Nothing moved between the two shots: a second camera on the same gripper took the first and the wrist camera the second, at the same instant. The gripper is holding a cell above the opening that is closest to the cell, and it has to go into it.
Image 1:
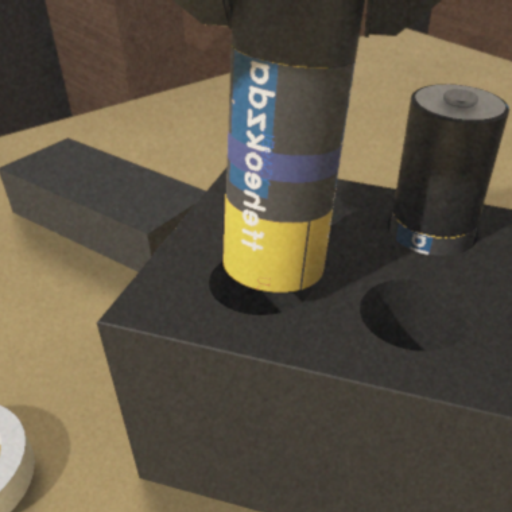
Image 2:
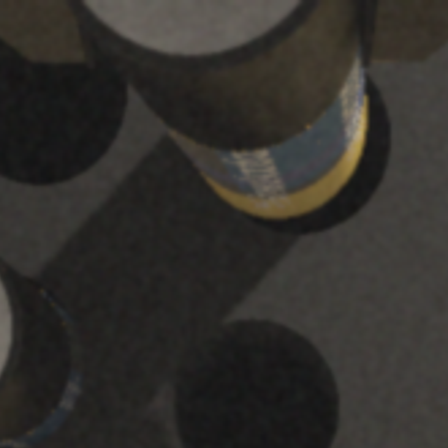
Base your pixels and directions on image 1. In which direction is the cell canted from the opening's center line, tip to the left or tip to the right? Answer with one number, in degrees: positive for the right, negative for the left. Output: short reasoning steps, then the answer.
Tip at [273, 265]
30 mm back along its center line: [287, 123]
If it were straight, that would be at [274, 128]
The difference has a component of 13.6 px to the right
At about 5.61 px/mm, that's 13.6 / 5.61 = 2.4 mm
Its upper end leans asin(2.4 / 30) = 5° that way, so its tip points to the left
=> -5

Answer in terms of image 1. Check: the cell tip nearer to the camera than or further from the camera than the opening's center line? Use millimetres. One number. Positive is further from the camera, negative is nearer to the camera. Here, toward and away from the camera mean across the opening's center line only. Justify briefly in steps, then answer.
Image 1: tip at [273, 265], opening at [261, 280]
Image 2: tip at [277, 125], opening at [300, 140]
Let g be the gap along the axis, d the offset away from image 1's camera, and s the offset to the right in image 1
s ≈ 2.7 mm
In image 1 it looks 3.3 mm out along the axis: 0.79 g + 0.62 d - 0.01 s = 3.3
In image 2 it looks 1.5 mm out along the axis: 0.28 g - 0.95 d - 0.17 s = 1.5
Solving: g = 4.7 mm, d = -0.7 mm
=> -0.7

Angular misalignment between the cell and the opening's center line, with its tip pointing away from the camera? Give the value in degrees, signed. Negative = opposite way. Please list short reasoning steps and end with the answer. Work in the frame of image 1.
If it were straight, the cell would be seen about 53° from end-on
It's seen about 58° from end-on
Its upper end leans 58 - 53 = 5° further from the camera, so its tip points nearer to the camera
=> -5

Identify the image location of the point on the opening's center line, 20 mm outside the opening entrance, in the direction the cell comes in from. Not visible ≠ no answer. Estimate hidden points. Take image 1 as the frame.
[260, 199]

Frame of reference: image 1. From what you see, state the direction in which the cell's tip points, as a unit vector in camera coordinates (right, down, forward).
[-0.12, 0.79, 0.60]

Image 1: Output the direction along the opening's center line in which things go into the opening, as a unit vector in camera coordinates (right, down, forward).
[-0.05, 0.74, 0.67]

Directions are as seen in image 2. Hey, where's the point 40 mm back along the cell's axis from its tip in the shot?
[242, 29]

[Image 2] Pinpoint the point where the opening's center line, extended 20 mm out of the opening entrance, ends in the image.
[302, 84]

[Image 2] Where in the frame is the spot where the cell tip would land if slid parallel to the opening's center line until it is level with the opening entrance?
[278, 137]

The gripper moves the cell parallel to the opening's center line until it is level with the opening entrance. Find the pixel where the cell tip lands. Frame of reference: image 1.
[273, 282]

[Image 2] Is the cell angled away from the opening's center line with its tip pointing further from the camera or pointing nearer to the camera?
further

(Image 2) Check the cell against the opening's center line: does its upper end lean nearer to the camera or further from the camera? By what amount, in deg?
nearer, 5 degrees
